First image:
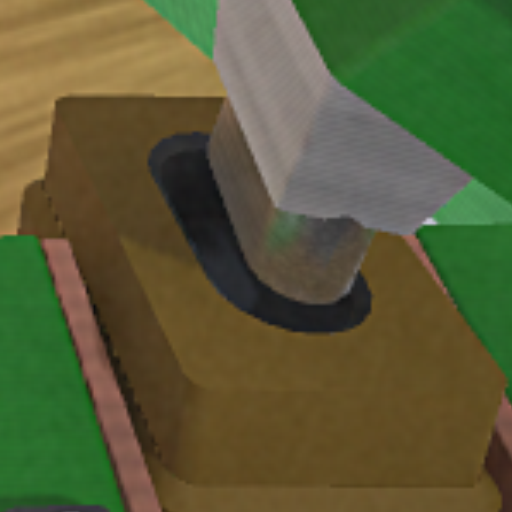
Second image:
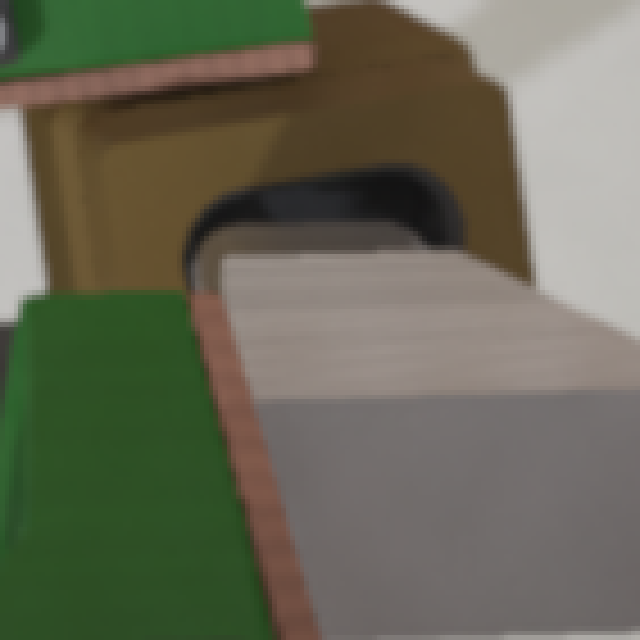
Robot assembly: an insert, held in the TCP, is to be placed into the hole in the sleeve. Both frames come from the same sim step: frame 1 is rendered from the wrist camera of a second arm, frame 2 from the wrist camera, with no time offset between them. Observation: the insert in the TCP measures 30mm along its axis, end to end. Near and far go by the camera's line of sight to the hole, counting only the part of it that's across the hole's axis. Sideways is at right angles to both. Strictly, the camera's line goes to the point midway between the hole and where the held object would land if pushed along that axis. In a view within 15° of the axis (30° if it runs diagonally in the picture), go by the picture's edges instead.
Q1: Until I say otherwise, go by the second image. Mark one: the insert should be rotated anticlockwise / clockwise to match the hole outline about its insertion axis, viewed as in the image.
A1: anticlockwise
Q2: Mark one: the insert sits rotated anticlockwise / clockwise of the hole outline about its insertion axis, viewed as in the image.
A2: clockwise
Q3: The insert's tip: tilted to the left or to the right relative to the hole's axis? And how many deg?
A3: 1.0° right
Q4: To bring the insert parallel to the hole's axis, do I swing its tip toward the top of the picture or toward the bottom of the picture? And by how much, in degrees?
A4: 8.3° down
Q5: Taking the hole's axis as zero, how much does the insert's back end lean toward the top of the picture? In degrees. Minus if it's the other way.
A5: -8.3
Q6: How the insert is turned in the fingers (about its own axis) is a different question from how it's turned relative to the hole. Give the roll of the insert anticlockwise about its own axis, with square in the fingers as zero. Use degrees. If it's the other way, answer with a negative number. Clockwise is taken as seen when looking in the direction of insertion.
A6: 0.0
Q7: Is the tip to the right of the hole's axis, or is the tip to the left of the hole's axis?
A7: Left
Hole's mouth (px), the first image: [252, 224]
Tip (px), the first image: [271, 218]
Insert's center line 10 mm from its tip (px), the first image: [320, 101]
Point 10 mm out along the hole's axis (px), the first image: [277, 105]
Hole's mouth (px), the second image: [324, 247]
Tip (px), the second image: [306, 263]
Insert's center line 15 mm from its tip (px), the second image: [384, 377]
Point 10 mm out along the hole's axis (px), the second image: [378, 297]
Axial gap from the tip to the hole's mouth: 2.3 mm
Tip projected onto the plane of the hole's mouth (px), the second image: [294, 252]
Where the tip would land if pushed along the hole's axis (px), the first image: [266, 245]
